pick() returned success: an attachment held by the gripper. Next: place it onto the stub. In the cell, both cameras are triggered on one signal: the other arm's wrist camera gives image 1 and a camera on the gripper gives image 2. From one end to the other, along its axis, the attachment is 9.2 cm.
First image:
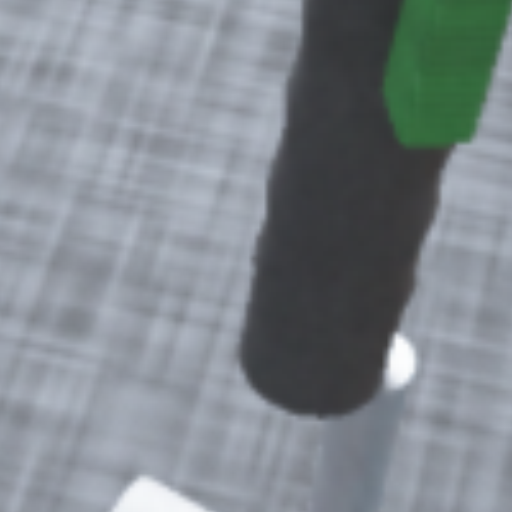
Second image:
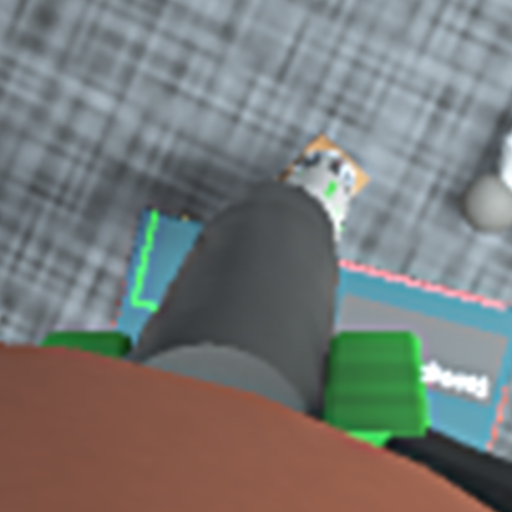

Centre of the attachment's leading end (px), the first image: [312, 358]
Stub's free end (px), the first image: [374, 359]
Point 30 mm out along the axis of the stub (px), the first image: [402, 229]
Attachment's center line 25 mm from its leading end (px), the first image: [339, 246]
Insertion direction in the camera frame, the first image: [-0.11, 0.65, 0.75]
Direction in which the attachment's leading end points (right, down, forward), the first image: [-0.16, 0.67, 0.72]
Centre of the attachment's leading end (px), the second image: [273, 244]
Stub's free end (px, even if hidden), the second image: [268, 296]
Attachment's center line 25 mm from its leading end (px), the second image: [261, 280]
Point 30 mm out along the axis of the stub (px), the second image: [249, 338]
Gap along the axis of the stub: 0.0008 m
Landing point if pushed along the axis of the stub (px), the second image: [273, 243]
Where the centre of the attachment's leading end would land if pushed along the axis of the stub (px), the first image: [311, 361]
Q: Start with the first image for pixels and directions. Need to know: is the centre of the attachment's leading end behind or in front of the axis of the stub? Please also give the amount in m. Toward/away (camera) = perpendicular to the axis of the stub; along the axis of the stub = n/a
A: In front, 0.0024 m
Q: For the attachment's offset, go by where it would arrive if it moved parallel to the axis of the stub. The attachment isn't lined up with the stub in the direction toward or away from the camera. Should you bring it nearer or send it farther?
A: Farther
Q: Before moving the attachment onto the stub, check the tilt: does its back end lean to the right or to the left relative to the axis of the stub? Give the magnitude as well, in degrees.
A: Right, 2°
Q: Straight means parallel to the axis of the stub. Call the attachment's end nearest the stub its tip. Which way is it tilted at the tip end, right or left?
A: left
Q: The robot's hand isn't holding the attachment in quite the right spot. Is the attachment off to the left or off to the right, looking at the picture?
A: It's off to the left.
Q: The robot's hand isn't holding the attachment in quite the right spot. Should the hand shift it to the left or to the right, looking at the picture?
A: It should shift it to the right.
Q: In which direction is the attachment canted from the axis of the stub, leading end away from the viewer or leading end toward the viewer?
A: Toward
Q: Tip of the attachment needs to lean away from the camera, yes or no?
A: Yes
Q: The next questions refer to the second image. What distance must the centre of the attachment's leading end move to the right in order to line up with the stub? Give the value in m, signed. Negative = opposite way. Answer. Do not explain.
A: -0.0009
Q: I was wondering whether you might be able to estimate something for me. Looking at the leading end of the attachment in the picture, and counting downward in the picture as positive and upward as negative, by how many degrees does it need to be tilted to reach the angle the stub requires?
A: +3°
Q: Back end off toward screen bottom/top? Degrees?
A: Toward screen bottom, 3°
